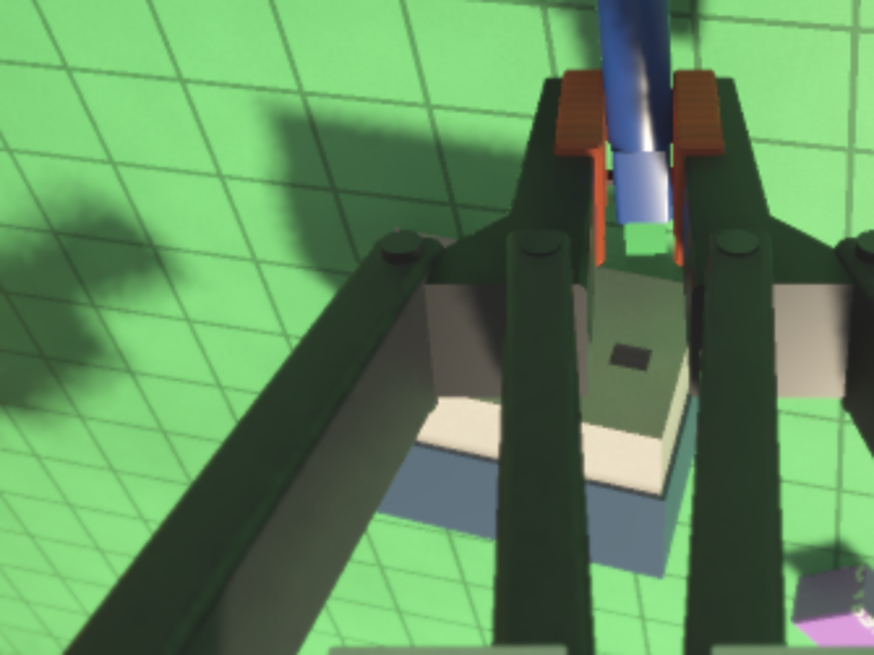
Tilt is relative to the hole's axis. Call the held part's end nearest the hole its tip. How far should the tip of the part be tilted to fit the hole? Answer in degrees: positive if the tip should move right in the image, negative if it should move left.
-3°
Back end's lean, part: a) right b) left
b
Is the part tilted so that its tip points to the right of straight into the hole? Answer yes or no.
yes
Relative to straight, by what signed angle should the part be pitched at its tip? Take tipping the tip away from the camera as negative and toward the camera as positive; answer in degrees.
-2°
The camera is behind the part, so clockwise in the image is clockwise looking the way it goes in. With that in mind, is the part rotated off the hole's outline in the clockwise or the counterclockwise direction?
It's rotated off in the counterclockwise direction.
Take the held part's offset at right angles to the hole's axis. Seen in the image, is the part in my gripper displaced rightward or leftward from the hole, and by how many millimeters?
Rightward, 3 mm
